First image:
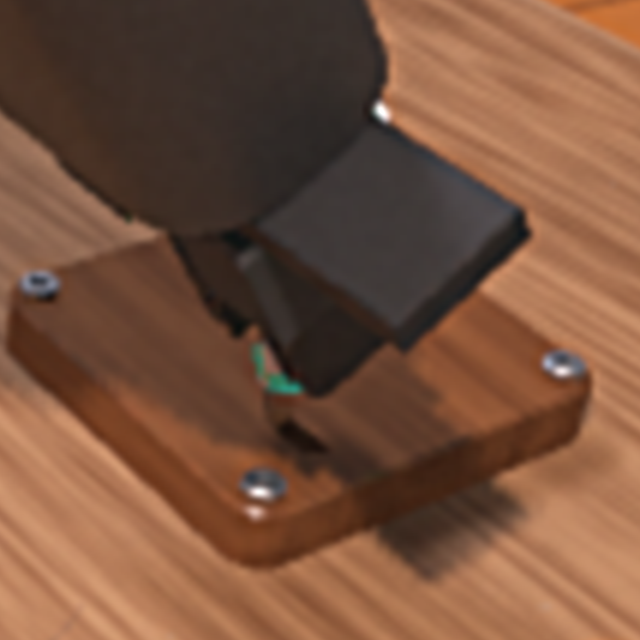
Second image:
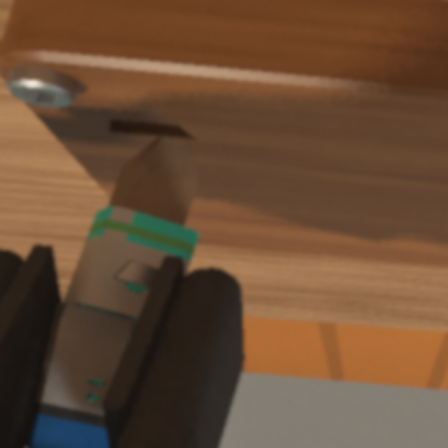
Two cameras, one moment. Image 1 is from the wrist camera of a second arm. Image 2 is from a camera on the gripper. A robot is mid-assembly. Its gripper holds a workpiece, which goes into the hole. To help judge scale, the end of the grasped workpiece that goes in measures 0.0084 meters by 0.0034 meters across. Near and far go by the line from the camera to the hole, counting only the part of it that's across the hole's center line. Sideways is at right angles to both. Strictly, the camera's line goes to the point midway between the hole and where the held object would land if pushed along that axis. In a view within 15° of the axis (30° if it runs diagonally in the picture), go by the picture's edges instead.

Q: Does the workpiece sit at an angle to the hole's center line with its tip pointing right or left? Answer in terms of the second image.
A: Right
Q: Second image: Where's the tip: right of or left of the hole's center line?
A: Right
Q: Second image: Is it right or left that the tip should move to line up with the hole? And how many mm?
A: 3 mm left
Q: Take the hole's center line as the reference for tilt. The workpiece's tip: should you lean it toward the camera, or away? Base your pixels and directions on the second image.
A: away
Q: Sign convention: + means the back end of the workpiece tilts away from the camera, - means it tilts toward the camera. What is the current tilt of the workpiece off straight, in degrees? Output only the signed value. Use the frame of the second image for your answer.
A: +3
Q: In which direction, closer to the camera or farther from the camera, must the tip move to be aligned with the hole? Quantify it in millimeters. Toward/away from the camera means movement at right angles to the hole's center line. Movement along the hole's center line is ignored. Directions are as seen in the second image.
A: 3 mm farther
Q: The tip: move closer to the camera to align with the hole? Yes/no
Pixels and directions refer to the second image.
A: No
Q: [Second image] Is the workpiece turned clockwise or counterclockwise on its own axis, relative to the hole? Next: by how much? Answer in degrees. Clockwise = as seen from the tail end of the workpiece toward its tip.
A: 30° clockwise
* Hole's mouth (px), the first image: [298, 436]
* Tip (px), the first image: [271, 415]
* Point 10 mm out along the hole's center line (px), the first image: [309, 382]
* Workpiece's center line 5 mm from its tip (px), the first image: [278, 390]
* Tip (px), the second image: [176, 142]
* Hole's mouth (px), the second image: [148, 129]
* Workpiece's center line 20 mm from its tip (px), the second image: [112, 325]
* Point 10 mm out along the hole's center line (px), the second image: [127, 215]
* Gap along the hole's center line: 2 mm
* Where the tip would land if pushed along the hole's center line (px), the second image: [180, 125]
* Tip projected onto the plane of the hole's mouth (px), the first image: [269, 426]
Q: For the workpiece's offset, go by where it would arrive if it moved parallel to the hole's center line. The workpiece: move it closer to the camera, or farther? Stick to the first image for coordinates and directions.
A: Closer
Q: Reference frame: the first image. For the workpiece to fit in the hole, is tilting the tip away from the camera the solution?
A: No
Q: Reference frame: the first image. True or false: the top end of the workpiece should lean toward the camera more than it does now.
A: False
